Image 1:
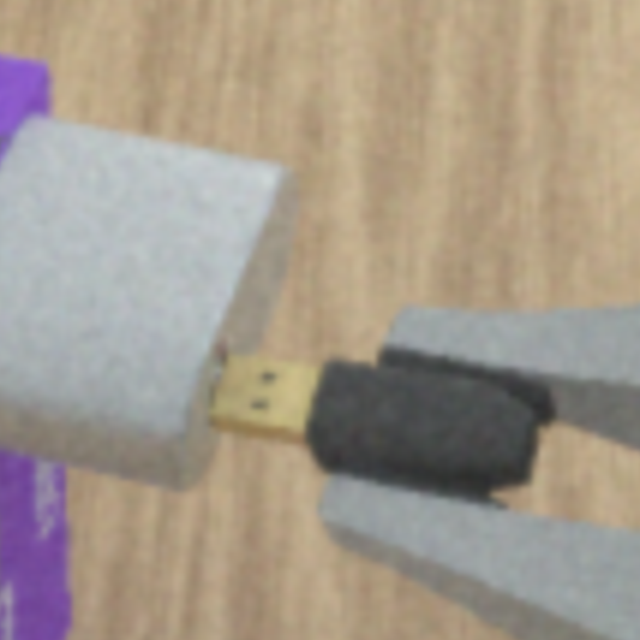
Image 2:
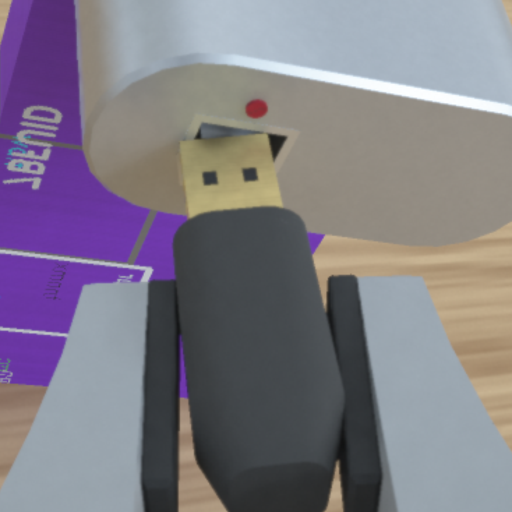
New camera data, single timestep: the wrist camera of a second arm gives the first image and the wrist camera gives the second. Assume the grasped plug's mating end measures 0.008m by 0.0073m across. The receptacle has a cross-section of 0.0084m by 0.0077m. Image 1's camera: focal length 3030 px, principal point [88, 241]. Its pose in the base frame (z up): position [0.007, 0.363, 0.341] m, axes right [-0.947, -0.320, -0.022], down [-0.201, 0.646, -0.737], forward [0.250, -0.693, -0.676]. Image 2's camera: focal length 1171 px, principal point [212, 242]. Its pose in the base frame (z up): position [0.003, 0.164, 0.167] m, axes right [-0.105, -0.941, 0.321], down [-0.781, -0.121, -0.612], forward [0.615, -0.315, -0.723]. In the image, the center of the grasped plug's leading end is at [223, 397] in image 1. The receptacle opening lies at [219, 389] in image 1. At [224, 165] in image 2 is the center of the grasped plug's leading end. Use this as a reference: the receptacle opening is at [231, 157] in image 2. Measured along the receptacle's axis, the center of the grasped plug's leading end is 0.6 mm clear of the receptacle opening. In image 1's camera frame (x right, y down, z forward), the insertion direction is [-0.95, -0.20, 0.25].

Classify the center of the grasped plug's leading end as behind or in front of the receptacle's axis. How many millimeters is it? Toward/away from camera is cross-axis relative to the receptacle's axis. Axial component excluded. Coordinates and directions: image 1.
behind, 0.1 mm
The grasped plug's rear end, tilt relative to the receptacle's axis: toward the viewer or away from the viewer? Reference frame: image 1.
toward
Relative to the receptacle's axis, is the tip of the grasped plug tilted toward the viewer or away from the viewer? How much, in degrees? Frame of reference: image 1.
away, 7°
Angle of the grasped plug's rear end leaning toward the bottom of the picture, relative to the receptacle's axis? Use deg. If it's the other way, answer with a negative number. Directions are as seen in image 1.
-3
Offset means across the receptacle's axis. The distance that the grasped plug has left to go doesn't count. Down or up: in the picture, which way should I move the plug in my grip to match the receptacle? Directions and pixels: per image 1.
up
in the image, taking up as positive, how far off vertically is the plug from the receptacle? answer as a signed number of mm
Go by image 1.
-0.9 mm
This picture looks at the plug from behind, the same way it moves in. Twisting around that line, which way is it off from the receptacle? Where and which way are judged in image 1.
Counterclockwise.
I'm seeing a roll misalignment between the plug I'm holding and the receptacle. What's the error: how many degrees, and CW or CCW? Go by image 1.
20° CCW
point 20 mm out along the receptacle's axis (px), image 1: [389, 426]
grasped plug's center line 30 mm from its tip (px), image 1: [477, 439]
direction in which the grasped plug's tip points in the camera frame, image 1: [-0.92, -0.14, 0.36]
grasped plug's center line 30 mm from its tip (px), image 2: [267, 425]
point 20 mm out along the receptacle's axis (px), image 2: [259, 335]
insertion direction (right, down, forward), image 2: [-0.11, -0.78, 0.61]
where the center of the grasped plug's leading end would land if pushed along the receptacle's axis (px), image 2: [223, 161]
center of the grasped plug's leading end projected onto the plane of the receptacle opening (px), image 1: [218, 396]
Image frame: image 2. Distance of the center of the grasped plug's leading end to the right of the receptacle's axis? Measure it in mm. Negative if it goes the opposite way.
-0.8
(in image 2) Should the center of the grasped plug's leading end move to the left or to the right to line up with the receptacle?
right
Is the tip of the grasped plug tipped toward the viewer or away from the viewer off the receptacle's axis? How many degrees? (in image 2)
away, 7°
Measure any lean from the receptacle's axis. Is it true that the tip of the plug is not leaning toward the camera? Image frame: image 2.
Yes
